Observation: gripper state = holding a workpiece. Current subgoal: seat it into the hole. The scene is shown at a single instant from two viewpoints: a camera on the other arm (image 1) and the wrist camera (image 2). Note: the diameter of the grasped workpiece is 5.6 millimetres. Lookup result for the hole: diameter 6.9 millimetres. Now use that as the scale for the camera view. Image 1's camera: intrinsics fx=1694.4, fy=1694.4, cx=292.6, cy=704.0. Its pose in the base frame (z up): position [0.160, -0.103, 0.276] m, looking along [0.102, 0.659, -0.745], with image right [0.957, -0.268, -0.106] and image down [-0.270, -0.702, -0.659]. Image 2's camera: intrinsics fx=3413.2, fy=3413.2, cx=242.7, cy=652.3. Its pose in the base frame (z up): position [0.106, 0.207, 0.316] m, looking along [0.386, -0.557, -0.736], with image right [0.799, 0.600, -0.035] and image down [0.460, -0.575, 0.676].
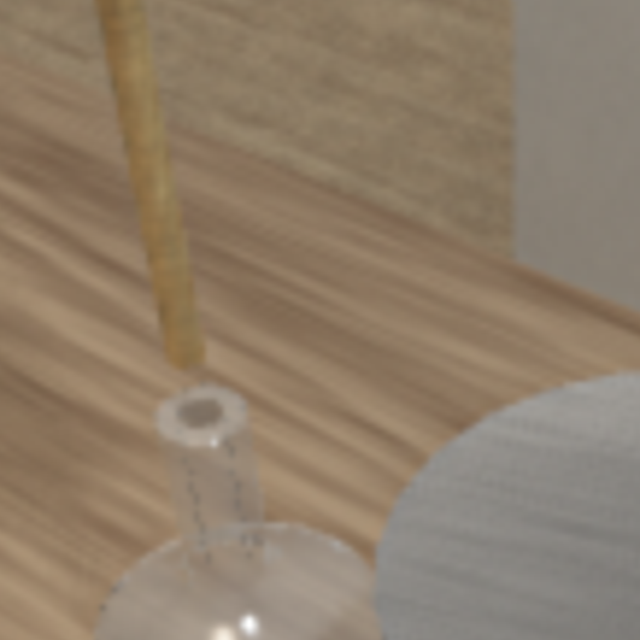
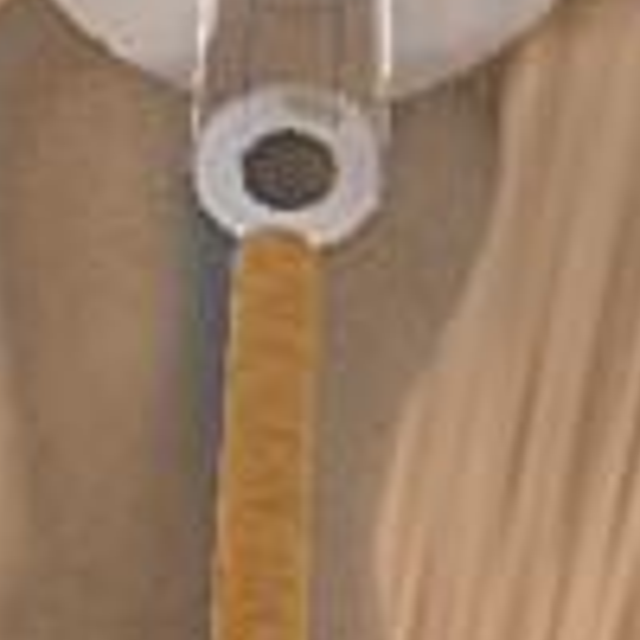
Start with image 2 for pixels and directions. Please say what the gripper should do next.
Shift the workpiece 0.6 mm to the right. Then guide it straight in.
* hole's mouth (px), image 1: (200, 413)
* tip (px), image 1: (186, 356)
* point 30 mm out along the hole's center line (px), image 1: (167, 237)
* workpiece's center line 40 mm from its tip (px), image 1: (137, 97)
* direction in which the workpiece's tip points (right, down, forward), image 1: [0.11, 0.66, 0.74]
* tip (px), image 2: (275, 260)
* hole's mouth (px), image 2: (288, 170)
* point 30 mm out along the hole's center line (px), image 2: (276, 444)
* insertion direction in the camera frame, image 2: [0.03, -0.68, 0.74]
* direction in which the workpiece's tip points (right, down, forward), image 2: [0.03, -0.68, 0.74]
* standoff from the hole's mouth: 10.6 mm
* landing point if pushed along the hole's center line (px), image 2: (280, 169)
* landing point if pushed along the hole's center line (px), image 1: (197, 415)
